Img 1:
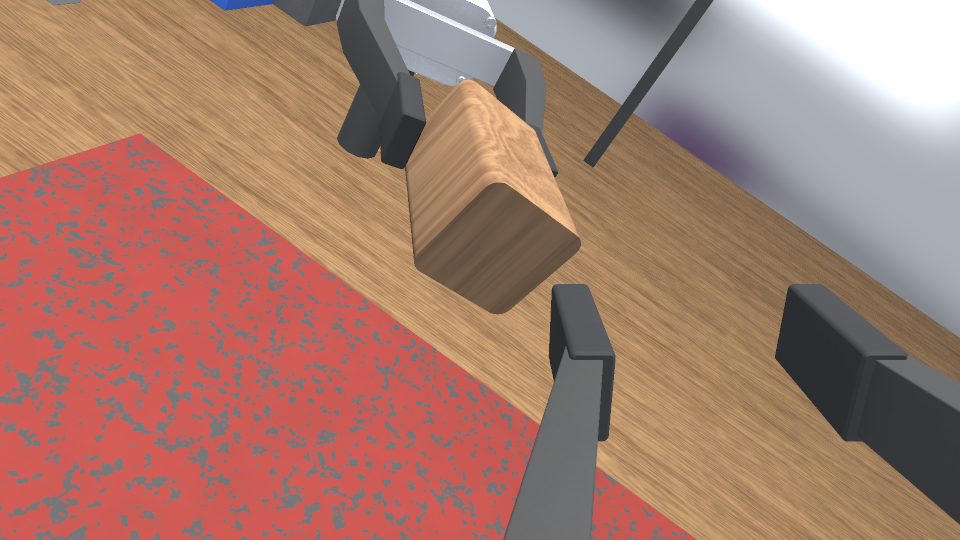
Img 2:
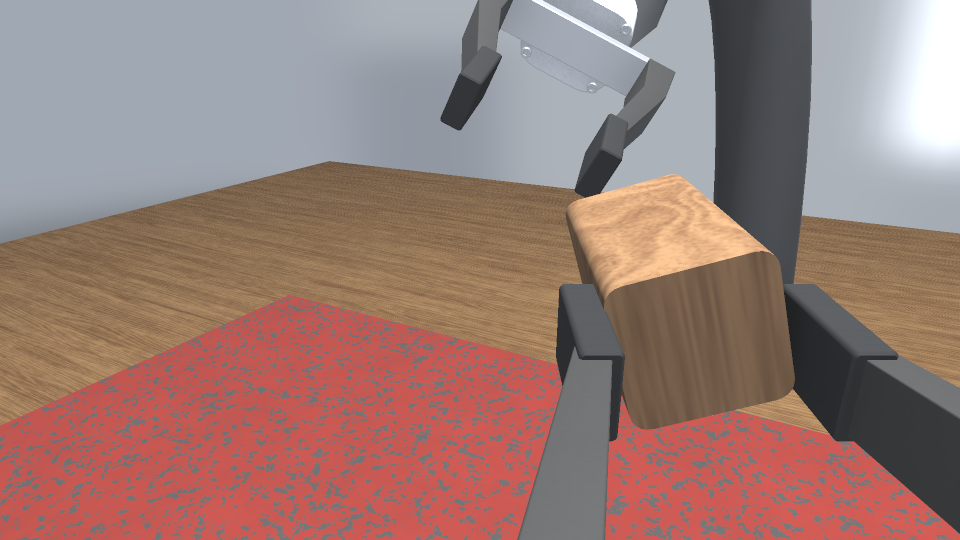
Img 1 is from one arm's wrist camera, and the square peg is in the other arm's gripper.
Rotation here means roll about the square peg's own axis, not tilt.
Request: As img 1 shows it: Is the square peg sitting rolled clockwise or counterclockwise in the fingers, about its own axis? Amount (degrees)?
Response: clockwise, 16.1°
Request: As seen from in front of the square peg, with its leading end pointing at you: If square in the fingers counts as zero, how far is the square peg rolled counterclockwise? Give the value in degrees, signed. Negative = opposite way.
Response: -16.1
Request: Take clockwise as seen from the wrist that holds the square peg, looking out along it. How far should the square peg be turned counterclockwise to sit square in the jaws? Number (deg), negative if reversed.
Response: -16.1
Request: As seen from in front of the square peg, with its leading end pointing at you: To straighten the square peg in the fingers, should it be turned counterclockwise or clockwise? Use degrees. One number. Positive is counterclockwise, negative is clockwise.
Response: +16.1
